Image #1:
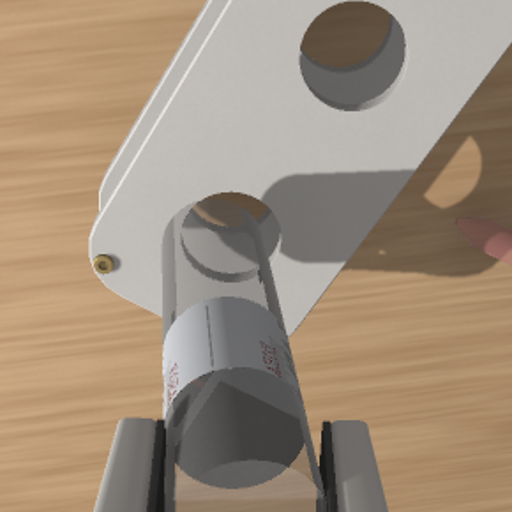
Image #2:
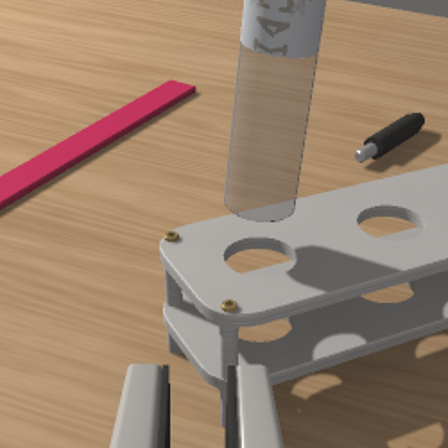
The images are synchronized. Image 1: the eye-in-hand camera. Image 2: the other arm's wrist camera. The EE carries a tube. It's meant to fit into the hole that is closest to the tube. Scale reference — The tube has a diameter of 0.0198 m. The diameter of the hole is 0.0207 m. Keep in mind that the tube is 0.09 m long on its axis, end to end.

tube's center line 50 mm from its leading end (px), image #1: (228, 368)
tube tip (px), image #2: (259, 207)
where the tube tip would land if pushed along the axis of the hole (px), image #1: (213, 217)
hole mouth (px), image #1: (231, 238)
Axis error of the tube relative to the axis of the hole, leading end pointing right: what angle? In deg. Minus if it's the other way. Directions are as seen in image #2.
-5
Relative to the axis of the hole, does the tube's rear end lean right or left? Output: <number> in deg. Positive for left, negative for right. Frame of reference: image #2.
-5
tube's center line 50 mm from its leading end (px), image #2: (282, 24)
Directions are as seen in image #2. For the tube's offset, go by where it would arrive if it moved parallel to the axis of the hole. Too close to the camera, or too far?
Too far.
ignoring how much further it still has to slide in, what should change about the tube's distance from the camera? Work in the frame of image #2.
make it closer
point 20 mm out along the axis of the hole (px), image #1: (232, 286)
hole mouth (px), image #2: (260, 256)
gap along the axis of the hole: 12.4 mm
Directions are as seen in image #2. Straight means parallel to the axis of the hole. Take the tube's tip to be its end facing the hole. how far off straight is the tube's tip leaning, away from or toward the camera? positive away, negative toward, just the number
-3°
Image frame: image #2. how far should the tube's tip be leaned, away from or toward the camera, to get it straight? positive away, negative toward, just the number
+3°
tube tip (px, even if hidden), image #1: (213, 246)
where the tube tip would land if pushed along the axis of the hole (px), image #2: (258, 245)
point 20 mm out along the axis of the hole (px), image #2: (262, 193)
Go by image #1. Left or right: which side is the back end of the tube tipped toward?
Right
